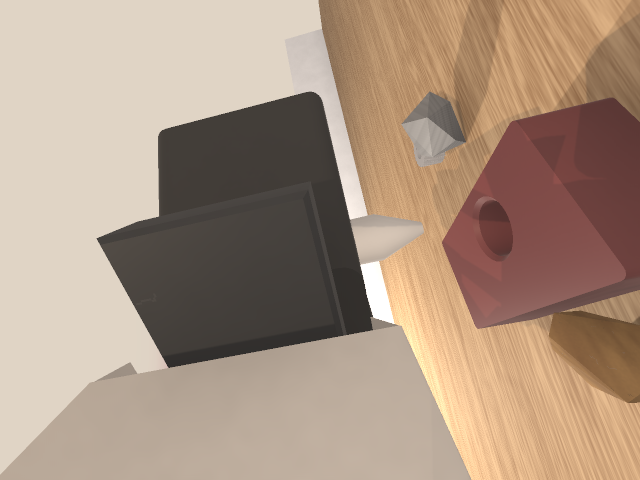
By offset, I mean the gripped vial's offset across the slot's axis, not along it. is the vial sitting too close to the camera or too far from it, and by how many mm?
too far from the camera, 1.5 mm
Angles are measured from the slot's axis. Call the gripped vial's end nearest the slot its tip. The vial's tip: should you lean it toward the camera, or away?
away
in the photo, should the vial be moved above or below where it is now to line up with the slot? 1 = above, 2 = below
2
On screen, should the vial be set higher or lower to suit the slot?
lower
